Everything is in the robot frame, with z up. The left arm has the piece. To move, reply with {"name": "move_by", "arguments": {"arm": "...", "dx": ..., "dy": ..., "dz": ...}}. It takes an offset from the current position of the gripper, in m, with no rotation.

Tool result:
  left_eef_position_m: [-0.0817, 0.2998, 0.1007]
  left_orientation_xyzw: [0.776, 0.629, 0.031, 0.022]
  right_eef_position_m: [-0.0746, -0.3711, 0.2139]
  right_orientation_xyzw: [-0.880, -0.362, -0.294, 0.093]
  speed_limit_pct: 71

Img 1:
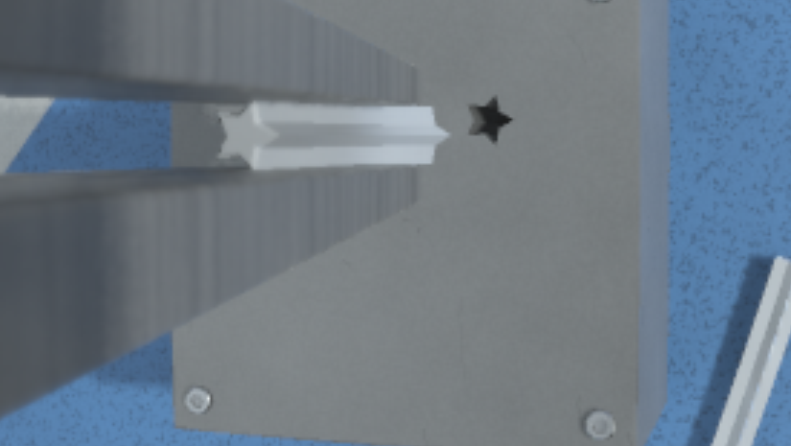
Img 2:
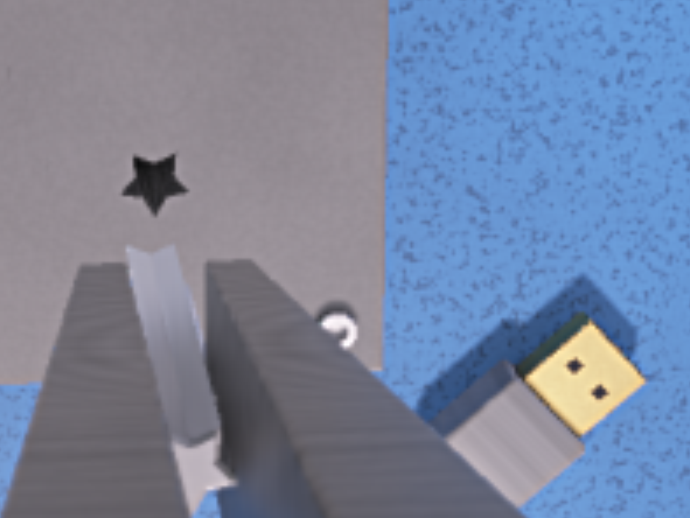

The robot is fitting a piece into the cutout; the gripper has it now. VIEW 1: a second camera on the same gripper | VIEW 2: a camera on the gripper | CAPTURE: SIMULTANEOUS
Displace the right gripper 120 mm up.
{"name": "move_by", "arguments": {"arm": "right", "dx": 0.0000, "dy": 0.0000, "dz": 0.1200}}
